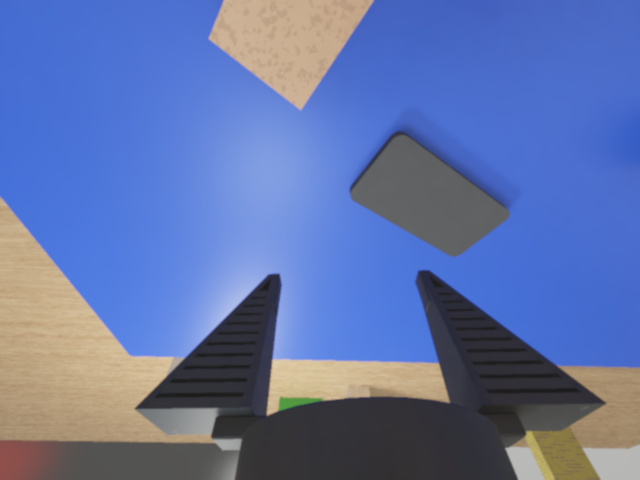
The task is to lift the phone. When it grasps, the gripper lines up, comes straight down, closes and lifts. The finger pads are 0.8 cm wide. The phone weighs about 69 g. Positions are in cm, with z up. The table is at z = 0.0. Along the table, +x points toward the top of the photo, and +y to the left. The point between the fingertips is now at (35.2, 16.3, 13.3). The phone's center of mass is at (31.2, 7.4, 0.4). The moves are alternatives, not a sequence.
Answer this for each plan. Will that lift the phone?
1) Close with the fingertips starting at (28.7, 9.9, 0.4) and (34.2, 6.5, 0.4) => No.
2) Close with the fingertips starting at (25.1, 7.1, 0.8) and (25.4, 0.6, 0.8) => No.
